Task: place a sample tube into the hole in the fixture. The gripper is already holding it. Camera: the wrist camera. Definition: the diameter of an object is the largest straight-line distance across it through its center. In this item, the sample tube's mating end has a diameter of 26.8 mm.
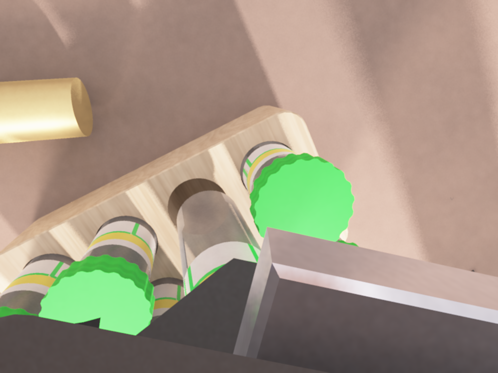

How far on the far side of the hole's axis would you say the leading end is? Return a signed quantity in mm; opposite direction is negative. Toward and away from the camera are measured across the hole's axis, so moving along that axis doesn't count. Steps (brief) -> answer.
Leading end at [208, 218], hole at [198, 207]
Gap along the axis ≈ 12.8 mm
Pushed straight in, it lands at [207, 208]
Its miss has a component of 1.9 px away from the camera
Scale that way ≈ 2.01 px/mm
Offset = 1.9 / 2.01 = 0.9 mm
Answer: +0.9
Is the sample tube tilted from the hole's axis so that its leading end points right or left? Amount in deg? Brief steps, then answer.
Leading end at [208, 218]
30 mm back along its center line: [220, 255]
If it were straight, that would be at [212, 252]
The difference has a component of 7.5 px right
At about 2.92 px/mm, that's 7.5 / 2.92 = 2.6 mm
Its back end leans asin(2.6 / 30) = 5° that way, so its leading end points left
Answer: 5° left
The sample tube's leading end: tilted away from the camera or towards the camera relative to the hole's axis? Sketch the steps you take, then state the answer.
Leading end at [208, 218]
30 mm back along its center line: [220, 255]
If it were straight, that would be at [212, 252]
The difference has a component of 3.8 px away from the camera
At about 2.59 px/mm, that's 3.8 / 2.59 = 1.5 mm
Its back end leans asin(1.5 / 30) = 3° that way, so its leading end points towards the camera
Answer: Towards
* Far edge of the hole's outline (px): [201, 234]
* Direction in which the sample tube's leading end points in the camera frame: [-0.25, -0.33, 0.91]
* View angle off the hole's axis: 21°
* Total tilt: 6°
